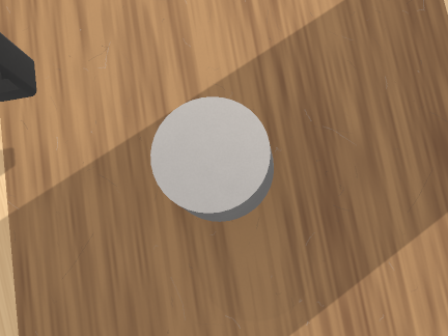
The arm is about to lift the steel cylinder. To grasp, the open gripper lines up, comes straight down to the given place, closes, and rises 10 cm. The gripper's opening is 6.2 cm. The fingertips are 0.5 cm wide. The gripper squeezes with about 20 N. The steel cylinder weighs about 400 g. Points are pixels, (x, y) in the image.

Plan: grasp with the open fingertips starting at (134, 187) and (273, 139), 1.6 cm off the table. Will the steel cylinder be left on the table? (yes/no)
no
